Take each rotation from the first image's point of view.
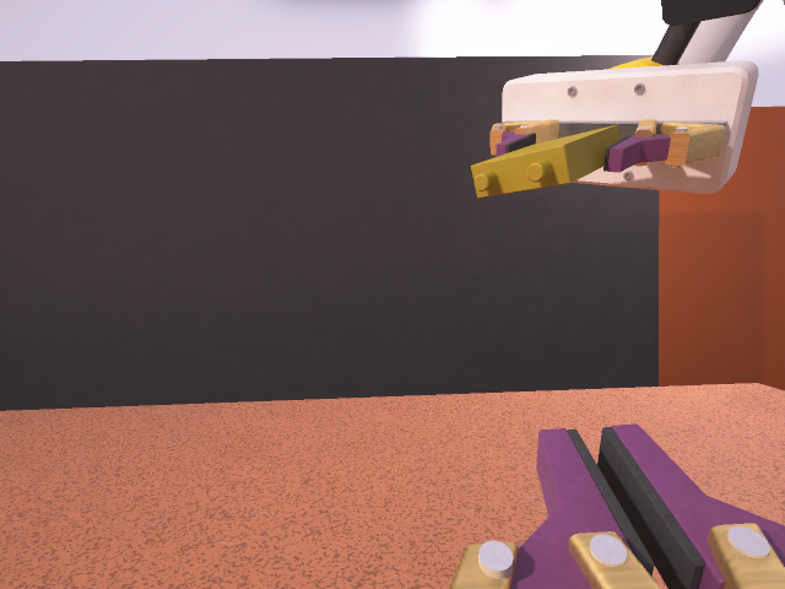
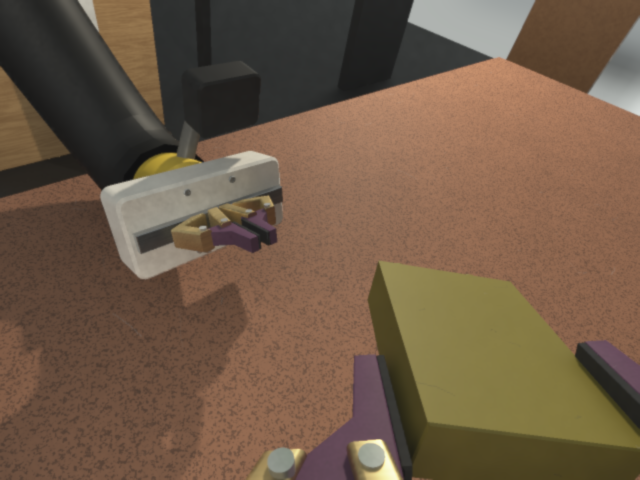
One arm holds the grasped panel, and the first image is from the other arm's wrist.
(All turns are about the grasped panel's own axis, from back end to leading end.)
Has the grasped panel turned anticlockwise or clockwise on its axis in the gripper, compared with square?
Anticlockwise

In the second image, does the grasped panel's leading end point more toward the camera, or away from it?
Away

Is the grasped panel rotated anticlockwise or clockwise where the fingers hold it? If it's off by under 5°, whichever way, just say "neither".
Anticlockwise
